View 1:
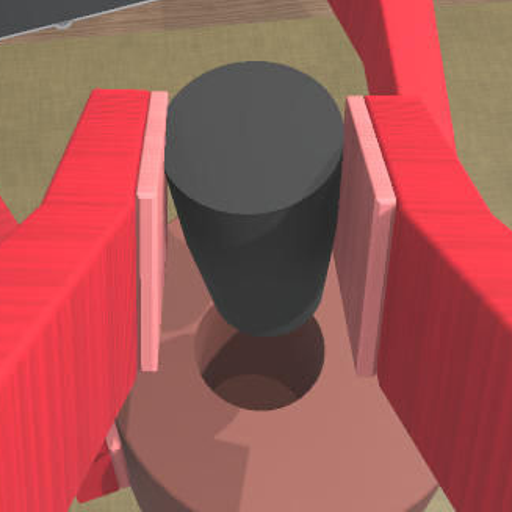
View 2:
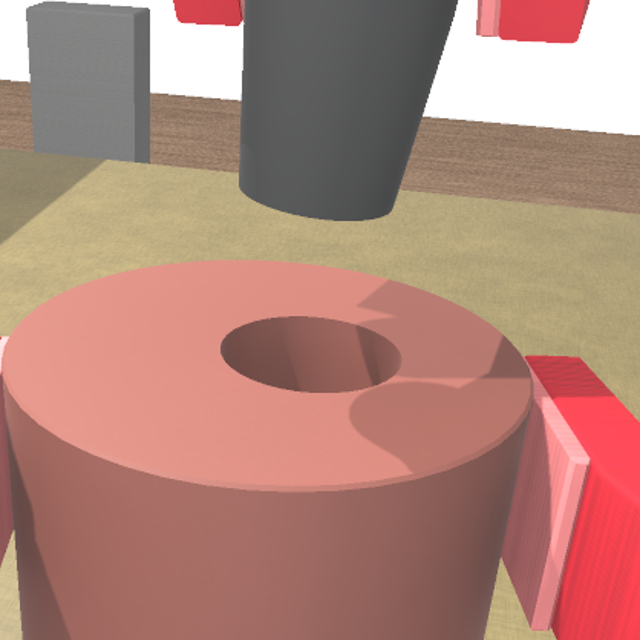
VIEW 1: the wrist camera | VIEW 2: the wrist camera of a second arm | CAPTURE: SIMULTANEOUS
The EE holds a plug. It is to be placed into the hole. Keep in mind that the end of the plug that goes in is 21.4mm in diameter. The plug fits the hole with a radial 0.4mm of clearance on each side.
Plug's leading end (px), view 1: (266, 283)
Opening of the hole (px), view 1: (259, 346)
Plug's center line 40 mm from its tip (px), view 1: (250, 136)
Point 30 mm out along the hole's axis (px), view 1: (266, 264)
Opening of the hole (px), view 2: (310, 351)
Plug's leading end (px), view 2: (315, 194)
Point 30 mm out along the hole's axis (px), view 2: (331, 100)
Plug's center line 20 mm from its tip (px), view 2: (348, 4)
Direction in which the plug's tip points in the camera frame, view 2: [-0.11, 0.87, 0.48]
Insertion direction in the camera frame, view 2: [-0.03, 0.89, 0.46]
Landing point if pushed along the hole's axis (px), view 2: (302, 356)
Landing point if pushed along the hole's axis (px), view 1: (262, 337)

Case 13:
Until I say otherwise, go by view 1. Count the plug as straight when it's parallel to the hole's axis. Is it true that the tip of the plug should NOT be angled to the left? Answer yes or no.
no

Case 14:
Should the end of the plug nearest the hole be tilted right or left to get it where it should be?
left

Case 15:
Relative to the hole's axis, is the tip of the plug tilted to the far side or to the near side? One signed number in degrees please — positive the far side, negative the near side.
+1

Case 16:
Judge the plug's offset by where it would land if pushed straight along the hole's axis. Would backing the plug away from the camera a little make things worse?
Yes

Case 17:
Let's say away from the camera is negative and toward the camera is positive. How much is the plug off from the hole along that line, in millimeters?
-2 mm
